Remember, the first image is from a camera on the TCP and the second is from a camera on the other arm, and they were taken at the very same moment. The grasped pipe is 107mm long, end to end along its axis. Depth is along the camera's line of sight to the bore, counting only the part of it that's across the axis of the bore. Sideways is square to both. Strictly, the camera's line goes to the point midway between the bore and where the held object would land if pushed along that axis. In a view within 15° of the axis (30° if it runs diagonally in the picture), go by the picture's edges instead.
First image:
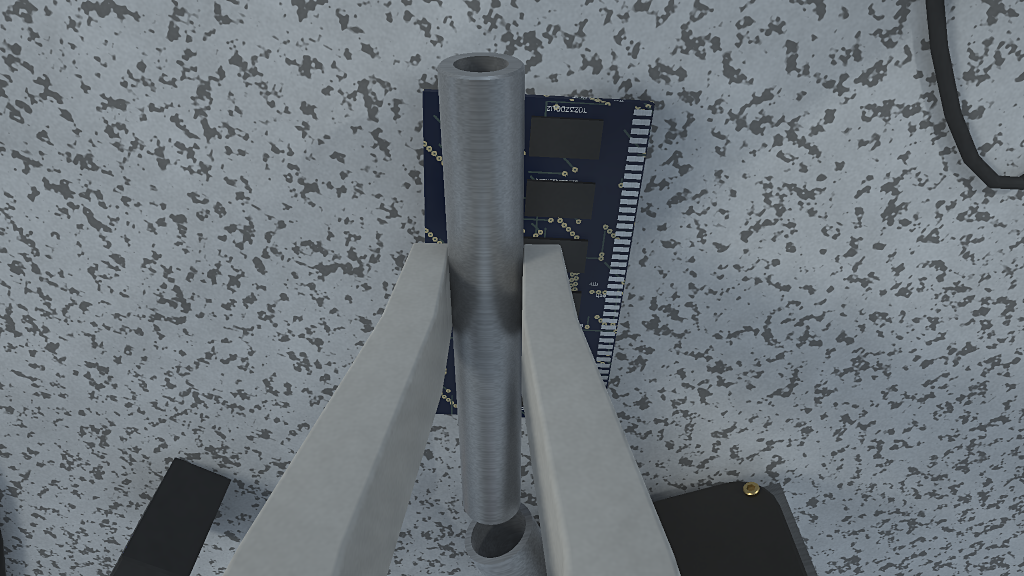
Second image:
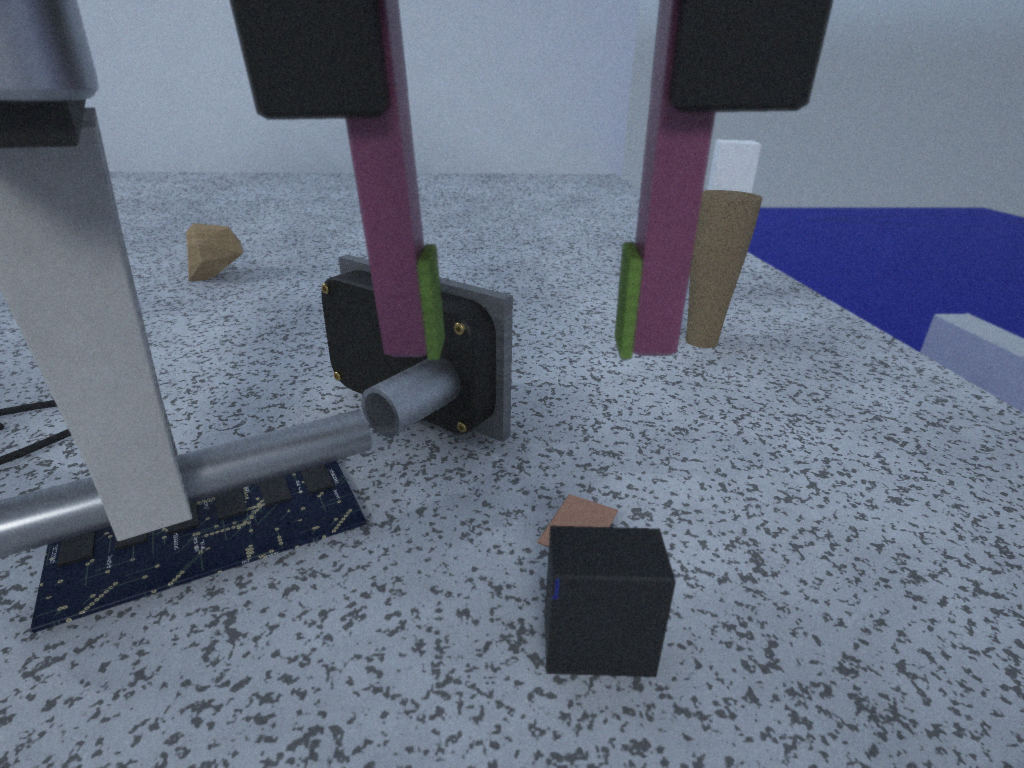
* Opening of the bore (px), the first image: (498, 530)
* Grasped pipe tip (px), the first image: (491, 500)
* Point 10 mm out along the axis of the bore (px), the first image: (481, 505)
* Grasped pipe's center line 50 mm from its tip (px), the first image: (487, 340)
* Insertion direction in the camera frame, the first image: [0.39, 0.78, 0.50]
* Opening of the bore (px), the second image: (379, 412)
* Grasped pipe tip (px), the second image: (363, 430)
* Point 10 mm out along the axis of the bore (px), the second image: (356, 425)
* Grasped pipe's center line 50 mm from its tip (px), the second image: (196, 475)
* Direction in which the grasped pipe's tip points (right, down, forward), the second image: [0.85, -0.22, 0.49]
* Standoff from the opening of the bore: 7 mm
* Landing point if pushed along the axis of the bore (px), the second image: (378, 421)
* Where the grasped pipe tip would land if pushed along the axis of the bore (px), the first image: (502, 516)
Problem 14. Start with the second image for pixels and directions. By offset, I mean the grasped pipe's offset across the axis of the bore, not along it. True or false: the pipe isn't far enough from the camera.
False
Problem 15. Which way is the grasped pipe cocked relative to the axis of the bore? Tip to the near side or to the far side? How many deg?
Near side, 18°
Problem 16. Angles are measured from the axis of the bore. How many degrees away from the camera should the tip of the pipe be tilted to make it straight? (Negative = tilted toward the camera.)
18°
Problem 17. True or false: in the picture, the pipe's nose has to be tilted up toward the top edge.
True
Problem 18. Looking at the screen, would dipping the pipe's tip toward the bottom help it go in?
No
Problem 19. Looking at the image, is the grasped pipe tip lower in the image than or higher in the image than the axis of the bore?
Lower
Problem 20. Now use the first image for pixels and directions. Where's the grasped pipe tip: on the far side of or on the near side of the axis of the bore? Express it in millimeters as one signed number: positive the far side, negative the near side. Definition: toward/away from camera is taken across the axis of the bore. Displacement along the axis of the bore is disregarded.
3
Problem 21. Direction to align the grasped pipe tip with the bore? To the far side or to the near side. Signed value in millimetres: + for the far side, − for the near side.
-3
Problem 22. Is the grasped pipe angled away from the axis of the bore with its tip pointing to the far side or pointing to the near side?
Far side
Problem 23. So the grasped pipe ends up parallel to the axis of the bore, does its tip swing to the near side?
Yes
